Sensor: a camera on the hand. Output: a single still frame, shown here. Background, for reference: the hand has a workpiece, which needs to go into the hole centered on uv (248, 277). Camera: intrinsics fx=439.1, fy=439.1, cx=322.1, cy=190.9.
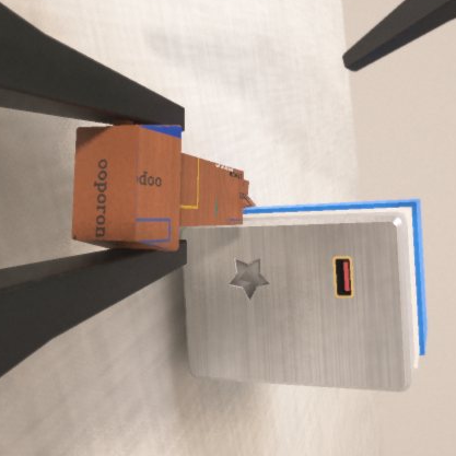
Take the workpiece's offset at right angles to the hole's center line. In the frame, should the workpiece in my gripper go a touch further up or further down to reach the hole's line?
down
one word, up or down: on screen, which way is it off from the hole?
up
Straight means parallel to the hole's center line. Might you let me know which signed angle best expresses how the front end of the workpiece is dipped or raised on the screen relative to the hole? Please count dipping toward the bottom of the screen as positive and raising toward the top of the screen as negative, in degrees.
+3°
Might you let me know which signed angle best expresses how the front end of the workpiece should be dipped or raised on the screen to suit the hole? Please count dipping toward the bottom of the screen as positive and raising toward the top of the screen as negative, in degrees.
-3°
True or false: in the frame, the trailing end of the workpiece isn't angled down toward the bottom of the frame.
True
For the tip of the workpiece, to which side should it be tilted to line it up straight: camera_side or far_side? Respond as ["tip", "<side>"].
["tip", "camera_side"]
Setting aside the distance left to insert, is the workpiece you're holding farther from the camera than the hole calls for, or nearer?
Nearer
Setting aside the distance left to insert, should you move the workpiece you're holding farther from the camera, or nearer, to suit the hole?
Farther
